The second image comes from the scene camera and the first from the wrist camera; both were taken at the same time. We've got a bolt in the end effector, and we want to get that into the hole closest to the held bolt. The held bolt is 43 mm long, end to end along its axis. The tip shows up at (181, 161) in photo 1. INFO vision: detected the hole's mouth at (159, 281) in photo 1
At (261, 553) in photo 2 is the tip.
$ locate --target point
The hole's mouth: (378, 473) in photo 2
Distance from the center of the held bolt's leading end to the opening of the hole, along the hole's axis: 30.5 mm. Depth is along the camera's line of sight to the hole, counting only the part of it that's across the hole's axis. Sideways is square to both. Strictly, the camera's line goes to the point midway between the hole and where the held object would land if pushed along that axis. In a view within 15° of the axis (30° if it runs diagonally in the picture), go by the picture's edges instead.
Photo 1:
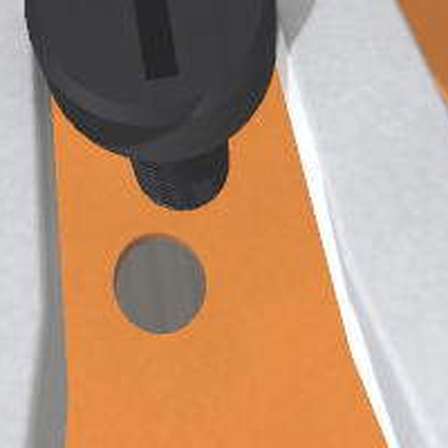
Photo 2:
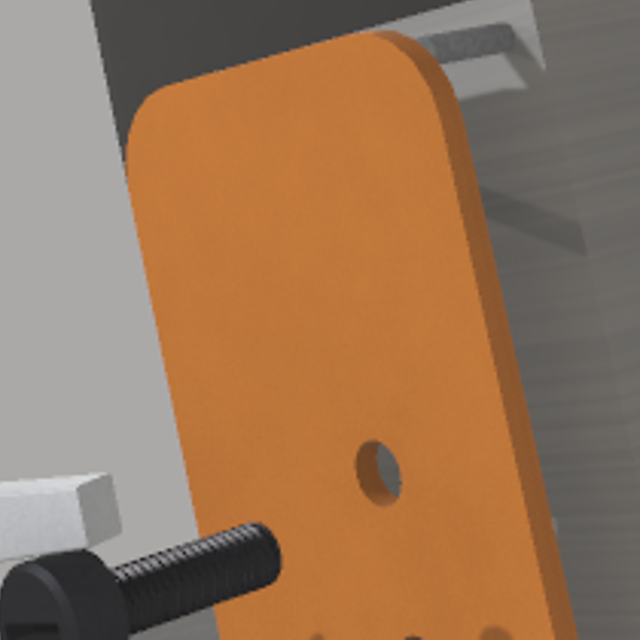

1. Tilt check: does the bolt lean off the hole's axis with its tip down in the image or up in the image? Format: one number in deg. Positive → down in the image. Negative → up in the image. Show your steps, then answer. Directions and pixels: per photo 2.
Tip at (261, 553)
30 mm back along its center line: (105, 607)
If it were straight, that would be at (102, 610)
The difference has a component of 1.8 px up in the image
At about 7.21 px/mm, that's 1.8 / 7.21 = 0.2 mm
Its tail end leans asin(0.2 / 30) = 0° that way
So: 0
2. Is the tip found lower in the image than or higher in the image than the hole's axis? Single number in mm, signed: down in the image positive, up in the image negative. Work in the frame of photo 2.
5.6
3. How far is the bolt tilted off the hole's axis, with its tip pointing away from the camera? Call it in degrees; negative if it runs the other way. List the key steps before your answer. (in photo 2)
If it were straight, the bolt would be seen about 53° from end-on
It's seen about 51° from end-on
Its tail end leans 53 - 51 = 2° closer to the camera, so its tip points farther from the camera
So: 2
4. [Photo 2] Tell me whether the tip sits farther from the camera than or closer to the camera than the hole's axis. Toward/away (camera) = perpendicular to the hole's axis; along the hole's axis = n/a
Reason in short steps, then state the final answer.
Tip at (261, 553), hole at (378, 473)
Gap along the axis ≈ 30.5 mm
Pushed straight in, it lands at (406, 501)
Its miss has a component of 17.9 px closer to the camera
Scale that way ≈ 3.98 px/mm
Offset = 17.9 / 3.98 = 4.5 mm
So: closer
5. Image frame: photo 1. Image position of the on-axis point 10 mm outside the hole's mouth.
(155, 265)
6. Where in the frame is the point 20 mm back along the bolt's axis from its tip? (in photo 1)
(168, 94)
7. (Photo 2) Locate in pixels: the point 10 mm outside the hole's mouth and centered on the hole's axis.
(332, 489)
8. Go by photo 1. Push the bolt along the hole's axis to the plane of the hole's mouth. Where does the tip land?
(191, 226)
